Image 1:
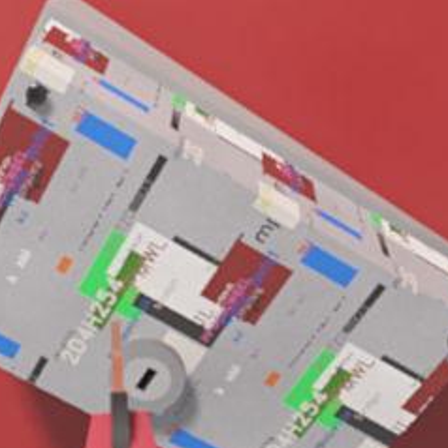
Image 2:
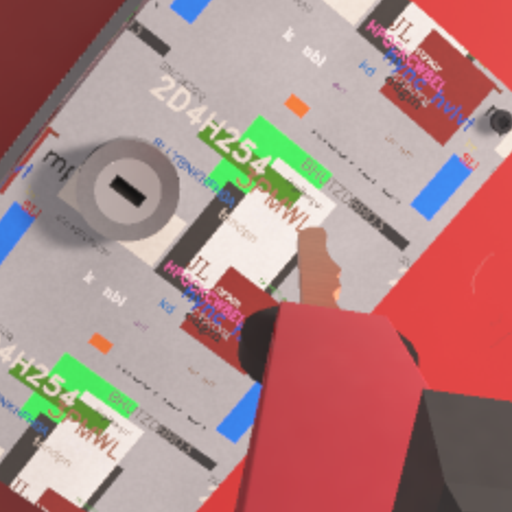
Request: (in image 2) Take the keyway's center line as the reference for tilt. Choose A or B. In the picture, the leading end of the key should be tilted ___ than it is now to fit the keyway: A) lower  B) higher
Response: A

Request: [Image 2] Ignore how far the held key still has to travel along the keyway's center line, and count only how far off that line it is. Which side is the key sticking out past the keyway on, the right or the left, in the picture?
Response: right

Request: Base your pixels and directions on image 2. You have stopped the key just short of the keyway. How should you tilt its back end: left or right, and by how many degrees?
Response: Right, 6°

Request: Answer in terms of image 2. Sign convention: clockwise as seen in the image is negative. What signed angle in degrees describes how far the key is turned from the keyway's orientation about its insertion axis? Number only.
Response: 31

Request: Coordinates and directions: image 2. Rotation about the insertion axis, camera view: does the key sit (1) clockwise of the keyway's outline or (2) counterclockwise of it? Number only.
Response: 2

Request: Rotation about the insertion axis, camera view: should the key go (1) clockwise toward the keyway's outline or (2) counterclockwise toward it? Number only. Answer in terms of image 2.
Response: 1
